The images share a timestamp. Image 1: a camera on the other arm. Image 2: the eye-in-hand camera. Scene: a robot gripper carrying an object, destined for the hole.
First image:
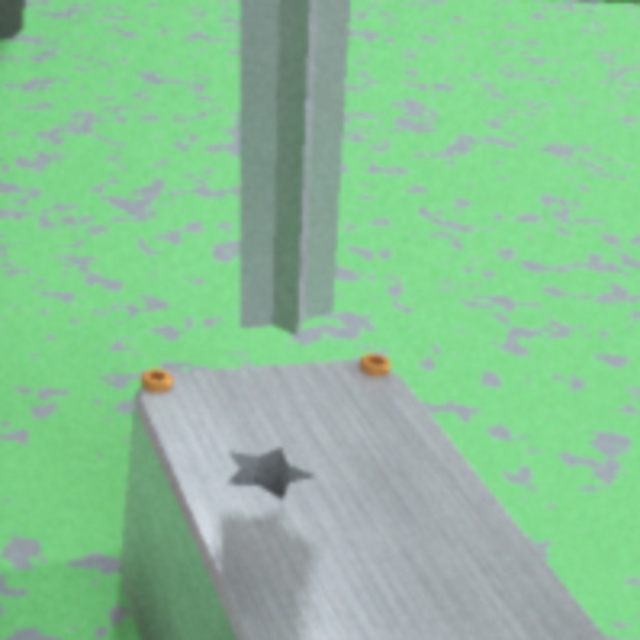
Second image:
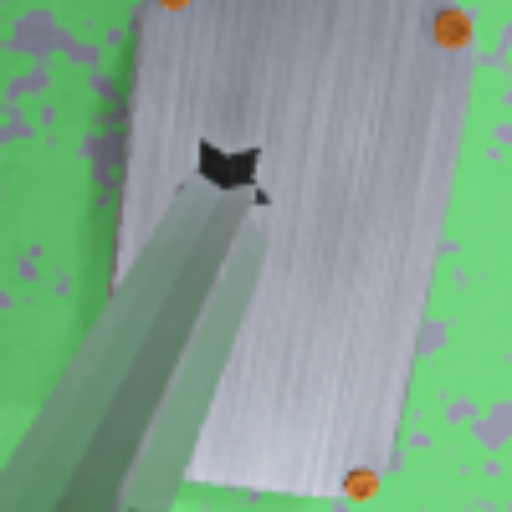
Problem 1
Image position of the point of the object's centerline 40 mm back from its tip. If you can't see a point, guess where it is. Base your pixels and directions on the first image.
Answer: (287, 64)
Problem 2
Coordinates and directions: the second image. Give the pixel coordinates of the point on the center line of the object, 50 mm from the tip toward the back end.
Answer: (148, 359)
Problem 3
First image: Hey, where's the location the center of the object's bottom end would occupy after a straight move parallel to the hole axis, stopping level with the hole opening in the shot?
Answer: (257, 457)
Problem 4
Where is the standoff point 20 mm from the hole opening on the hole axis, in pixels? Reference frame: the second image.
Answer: (220, 225)
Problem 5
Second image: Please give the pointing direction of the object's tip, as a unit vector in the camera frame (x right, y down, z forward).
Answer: [0.20, -0.31, 0.93]
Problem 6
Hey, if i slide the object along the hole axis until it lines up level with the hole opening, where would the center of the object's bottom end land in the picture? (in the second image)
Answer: (226, 157)
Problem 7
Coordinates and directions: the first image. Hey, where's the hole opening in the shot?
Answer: (266, 471)
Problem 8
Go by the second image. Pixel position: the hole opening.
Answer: (224, 182)
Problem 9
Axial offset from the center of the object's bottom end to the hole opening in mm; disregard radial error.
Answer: 28.6 mm
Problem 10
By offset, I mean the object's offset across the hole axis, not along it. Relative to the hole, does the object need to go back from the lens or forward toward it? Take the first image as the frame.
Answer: Forward toward the lens, 4.0 mm.
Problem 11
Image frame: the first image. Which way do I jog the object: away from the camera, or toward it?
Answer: toward
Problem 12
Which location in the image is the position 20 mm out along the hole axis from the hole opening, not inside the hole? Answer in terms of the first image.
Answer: (283, 373)
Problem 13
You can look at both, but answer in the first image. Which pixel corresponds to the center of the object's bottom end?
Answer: (281, 314)
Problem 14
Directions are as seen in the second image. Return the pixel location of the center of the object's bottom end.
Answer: (219, 218)
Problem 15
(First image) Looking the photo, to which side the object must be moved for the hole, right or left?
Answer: Right
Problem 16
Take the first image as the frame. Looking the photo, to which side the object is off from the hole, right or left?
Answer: Left
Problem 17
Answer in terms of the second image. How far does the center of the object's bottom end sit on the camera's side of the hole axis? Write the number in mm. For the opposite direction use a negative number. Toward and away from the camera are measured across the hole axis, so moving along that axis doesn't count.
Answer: 4.5
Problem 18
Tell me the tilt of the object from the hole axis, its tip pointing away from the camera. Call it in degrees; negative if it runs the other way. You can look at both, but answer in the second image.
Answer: 2
